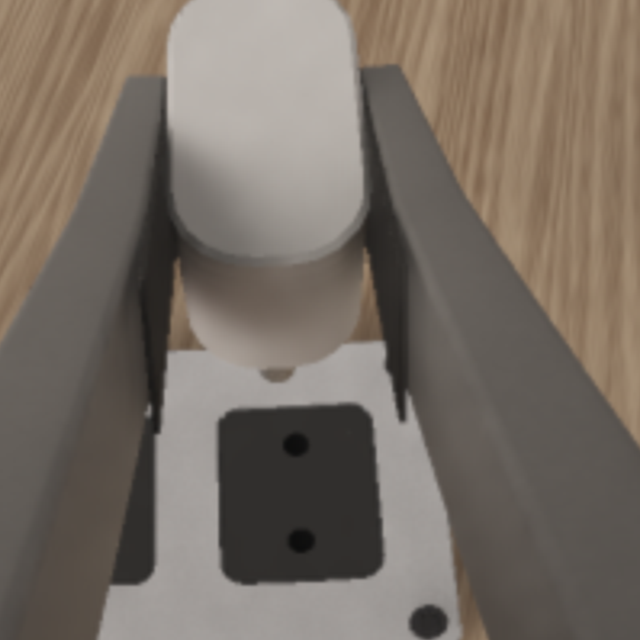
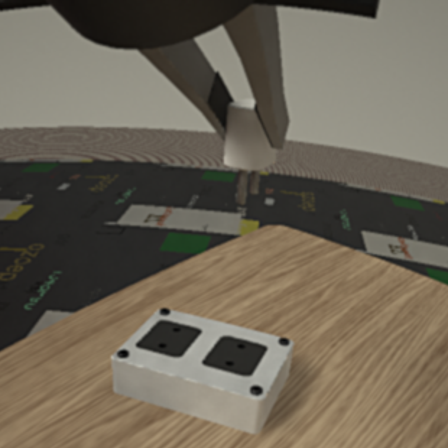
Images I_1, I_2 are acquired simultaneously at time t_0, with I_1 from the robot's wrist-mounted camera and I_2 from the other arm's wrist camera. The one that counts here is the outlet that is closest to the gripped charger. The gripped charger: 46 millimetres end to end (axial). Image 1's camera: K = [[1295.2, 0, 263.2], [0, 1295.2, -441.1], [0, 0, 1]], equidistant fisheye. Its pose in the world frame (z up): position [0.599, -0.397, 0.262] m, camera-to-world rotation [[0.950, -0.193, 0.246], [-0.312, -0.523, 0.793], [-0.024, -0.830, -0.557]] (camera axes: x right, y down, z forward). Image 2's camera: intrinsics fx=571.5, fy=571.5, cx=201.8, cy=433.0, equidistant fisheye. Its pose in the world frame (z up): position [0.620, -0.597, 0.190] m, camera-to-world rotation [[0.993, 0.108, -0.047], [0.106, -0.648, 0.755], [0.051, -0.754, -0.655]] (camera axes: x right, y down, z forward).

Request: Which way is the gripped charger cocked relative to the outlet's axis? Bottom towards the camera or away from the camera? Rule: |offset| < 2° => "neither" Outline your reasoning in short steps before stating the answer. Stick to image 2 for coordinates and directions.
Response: If it were straight, the gripped charger would be seen about 73° from end-on
It's seen about 73° from end-on
Its upper end leans 73 - 73 = 0°
Answer: neither

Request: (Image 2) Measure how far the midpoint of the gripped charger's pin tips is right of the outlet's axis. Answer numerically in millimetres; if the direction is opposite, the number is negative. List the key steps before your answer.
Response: Bottom at x=247, y=198, outlet at x=235, y=354
Gap along the axis ≈ 86.7 mm
Pushed straight in, it lands at x=232, y=351
Its miss has a component of 3.5 px left
Scale that way ≈ 1.84 px/mm
Offset = 3.5 / 1.84 = 1.9 mm
Answer: -1.9

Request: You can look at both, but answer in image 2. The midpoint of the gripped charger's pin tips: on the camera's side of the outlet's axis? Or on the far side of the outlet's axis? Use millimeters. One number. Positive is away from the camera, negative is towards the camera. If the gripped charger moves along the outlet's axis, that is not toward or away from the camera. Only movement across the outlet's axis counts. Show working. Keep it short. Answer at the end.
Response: Image 2: bottom at x=247, y=198, outlet at x=235, y=354
Image 1: bottom at x=273, y=298, outlet at x=298, y=492
Let g be the gap along the axis, d the offset away from image 2's camera, and s the offset to the right in image 2
s ≈ -1.9 mm
In image 2 it looks 74.8 mm out along the axis: 0.84 g + 0.54 d = 74.8
In image 1 it looks 24.8 mm out along the axis: 0.26 g + 0.91 d + 0.31 s = 24.8
Solving: g = 87.1 mm, d = 3.0 mm
Answer: 3.0

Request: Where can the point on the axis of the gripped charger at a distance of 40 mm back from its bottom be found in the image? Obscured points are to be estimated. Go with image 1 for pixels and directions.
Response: x=266, y=140

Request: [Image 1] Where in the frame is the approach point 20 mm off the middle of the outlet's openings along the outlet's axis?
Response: x=298, y=463

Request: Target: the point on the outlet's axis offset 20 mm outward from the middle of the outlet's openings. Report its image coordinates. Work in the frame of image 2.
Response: x=239, y=322

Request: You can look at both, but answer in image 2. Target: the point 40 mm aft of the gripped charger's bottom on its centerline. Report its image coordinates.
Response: x=254, y=116

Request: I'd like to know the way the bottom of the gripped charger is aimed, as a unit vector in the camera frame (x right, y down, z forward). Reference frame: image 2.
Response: [-0.05, 0.75, 0.65]

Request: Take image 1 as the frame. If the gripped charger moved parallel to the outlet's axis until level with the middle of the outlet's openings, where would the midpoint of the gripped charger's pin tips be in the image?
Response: x=282, y=479

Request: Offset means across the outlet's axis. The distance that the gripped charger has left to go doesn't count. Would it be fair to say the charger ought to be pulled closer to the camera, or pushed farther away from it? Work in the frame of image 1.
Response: pulled

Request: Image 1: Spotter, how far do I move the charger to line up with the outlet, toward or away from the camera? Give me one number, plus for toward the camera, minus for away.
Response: +2.7 mm
